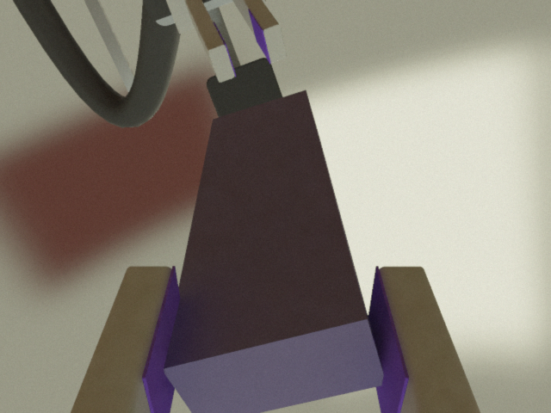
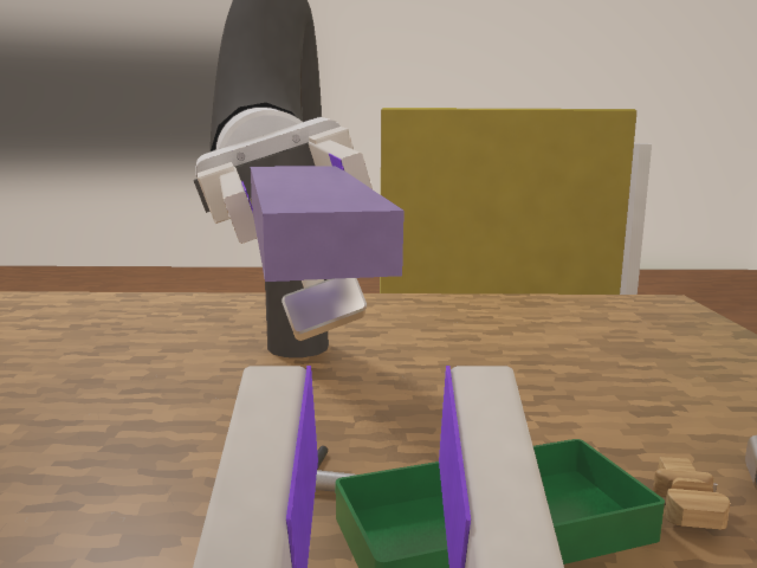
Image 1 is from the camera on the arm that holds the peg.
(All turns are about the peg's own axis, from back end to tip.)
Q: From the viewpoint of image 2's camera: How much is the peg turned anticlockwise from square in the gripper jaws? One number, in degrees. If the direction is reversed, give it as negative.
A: -17.5
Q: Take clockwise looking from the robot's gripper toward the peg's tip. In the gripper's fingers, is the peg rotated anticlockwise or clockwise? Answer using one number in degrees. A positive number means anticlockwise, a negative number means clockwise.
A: +17.5
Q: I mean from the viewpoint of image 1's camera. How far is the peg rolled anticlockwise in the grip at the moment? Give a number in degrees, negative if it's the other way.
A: +17.5
